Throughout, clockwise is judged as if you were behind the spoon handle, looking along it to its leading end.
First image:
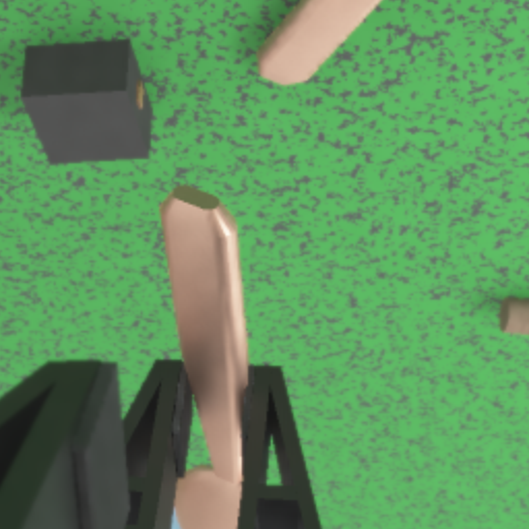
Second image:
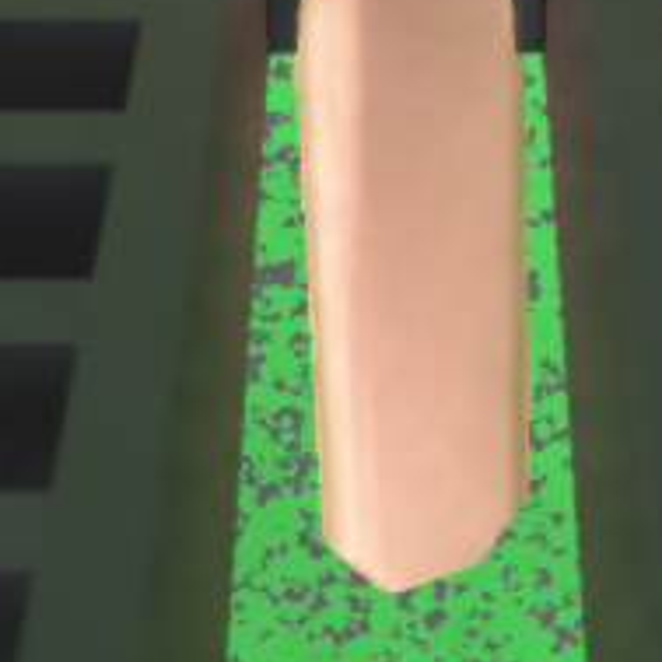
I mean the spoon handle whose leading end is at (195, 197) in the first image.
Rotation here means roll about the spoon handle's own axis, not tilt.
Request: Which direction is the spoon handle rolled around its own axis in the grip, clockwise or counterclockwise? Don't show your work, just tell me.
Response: counterclockwise
